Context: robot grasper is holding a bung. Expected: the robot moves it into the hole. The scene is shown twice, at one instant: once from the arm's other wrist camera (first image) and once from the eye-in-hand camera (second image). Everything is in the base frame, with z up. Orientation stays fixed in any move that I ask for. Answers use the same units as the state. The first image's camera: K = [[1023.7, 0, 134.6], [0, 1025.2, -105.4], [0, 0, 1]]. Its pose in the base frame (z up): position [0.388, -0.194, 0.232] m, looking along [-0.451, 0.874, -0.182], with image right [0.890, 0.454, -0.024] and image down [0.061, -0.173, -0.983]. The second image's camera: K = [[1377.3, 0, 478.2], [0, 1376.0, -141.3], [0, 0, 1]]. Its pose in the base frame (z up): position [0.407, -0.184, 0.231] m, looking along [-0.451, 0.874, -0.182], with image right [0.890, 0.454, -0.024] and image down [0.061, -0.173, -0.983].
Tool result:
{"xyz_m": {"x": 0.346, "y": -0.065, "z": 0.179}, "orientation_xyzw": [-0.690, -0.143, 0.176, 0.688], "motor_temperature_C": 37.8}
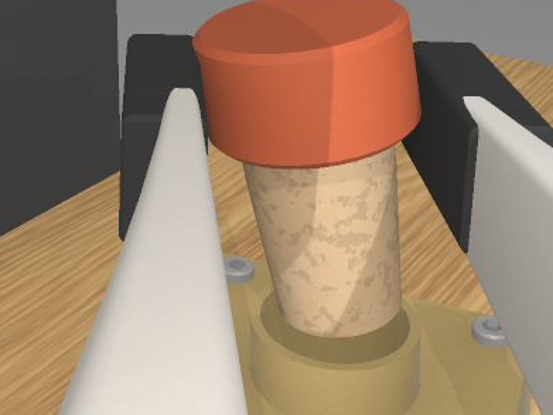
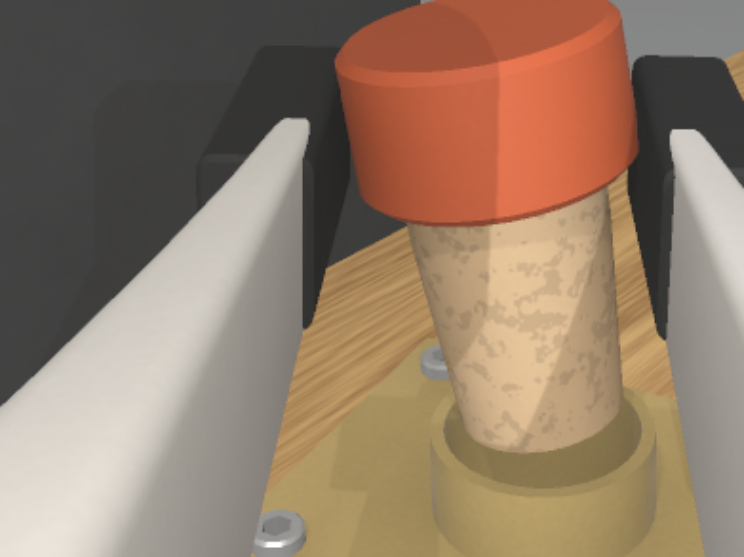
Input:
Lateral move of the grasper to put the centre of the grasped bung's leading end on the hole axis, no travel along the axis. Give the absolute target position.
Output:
{"x": 0.344, "y": -0.061, "z": 0.179}
